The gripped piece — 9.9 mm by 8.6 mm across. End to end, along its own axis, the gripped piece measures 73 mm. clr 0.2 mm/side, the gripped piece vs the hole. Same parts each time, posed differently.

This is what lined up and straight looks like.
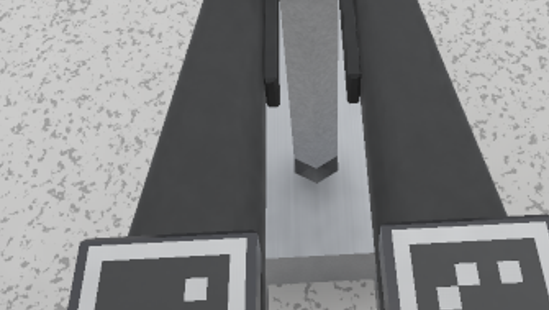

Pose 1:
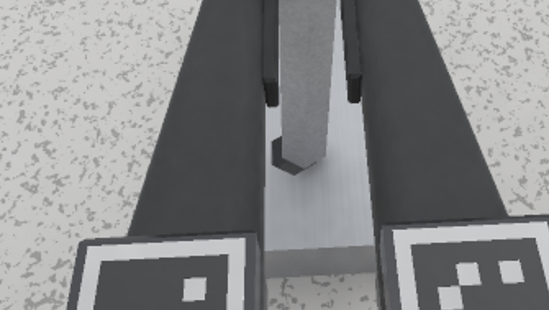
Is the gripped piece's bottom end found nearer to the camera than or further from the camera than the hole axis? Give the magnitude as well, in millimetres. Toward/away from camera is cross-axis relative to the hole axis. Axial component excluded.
further, 0.2 mm
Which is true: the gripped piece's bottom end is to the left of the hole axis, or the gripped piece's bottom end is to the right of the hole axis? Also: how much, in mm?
right, 2.1 mm
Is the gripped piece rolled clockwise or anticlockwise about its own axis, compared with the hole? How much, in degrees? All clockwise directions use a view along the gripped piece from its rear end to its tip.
0 deg
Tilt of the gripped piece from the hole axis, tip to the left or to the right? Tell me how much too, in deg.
left, 3 deg
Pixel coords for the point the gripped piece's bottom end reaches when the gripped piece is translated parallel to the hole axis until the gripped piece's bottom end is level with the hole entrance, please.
(303, 149)

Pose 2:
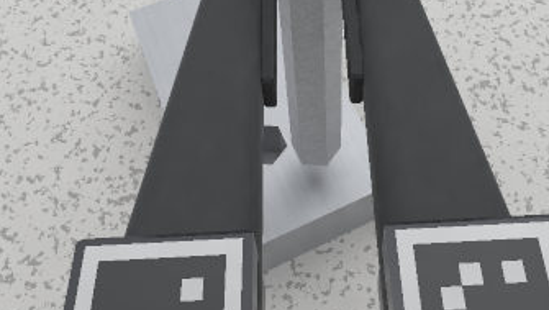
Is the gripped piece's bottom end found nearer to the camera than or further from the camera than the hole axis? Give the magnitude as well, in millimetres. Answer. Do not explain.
nearer, 5.7 mm
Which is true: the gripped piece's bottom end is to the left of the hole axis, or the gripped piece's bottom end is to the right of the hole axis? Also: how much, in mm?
right, 10.7 mm
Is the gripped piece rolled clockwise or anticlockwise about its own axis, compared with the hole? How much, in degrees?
0 deg
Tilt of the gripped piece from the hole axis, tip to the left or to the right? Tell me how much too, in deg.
0 deg
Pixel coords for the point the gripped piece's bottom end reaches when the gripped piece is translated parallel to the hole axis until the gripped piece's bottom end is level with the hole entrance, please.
(317, 162)

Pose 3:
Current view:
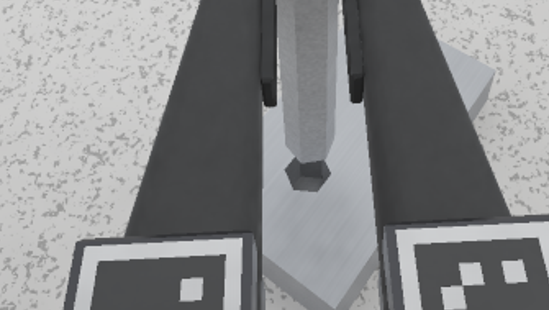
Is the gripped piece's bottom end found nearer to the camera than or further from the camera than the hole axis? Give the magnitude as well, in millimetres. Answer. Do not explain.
nearer, 1.5 mm
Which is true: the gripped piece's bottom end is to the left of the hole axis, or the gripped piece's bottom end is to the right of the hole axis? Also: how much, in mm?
right, 0.8 mm
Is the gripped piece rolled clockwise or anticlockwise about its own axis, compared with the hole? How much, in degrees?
anticlockwise, 16 deg
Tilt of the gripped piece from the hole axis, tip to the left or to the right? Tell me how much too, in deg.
left, 1 deg
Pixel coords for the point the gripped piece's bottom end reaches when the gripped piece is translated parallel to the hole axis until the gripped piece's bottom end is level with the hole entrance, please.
(312, 178)

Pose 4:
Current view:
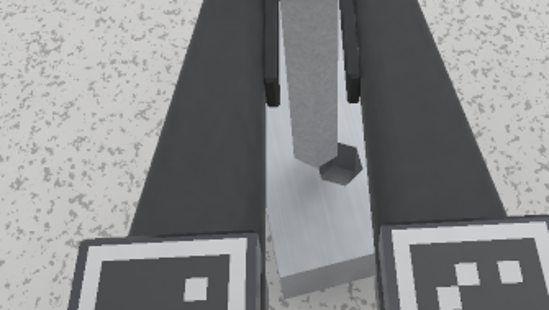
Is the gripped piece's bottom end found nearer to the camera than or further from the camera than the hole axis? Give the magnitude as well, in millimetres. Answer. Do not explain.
nearer, 0.5 mm
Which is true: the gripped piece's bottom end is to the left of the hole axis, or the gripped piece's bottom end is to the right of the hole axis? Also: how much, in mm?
left, 4.9 mm
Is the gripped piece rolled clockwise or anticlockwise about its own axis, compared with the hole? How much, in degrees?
clockwise, 11 deg
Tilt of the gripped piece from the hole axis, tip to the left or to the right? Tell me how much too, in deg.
right, 1 deg
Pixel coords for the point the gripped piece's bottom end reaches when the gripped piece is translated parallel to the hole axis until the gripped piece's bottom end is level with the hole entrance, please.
(315, 165)

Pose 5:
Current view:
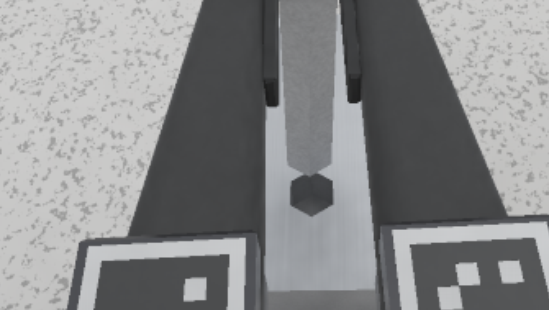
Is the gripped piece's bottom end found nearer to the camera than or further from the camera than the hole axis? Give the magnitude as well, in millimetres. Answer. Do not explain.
further, 2.2 mm
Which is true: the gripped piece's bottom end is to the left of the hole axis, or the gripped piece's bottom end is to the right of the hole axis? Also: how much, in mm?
left, 0.1 mm
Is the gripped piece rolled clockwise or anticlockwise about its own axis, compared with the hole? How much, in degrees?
anticlockwise, 2 deg
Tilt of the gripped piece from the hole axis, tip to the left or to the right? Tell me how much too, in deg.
left, 1 deg
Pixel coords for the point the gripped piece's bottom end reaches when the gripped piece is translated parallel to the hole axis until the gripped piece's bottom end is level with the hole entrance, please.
(310, 183)

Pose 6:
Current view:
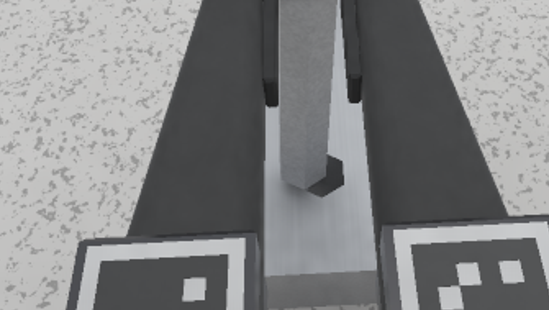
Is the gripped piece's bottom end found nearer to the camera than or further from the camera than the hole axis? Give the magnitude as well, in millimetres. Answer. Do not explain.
further, 0.7 mm
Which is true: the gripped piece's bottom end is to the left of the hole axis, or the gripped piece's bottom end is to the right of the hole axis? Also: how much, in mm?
left, 3.5 mm
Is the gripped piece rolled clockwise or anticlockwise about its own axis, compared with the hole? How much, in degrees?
anticlockwise, 3 deg
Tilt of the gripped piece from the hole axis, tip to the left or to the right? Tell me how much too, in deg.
left, 3 deg
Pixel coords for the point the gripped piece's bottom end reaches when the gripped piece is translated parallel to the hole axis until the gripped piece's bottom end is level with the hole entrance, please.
(302, 171)

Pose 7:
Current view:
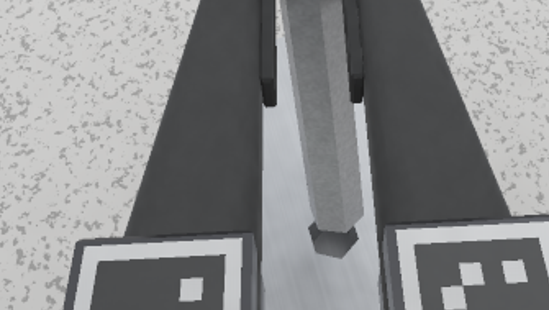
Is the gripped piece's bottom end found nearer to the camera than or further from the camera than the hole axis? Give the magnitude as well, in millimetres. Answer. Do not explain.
nearer, 1.4 mm
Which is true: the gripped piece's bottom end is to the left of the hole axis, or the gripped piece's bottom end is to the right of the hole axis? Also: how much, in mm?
right, 0.6 mm
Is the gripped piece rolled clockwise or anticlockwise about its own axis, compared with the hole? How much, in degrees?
anticlockwise, 1 deg
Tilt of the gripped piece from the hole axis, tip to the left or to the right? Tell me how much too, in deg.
right, 7 deg
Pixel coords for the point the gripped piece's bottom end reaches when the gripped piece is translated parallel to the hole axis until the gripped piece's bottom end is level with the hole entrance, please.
(335, 240)
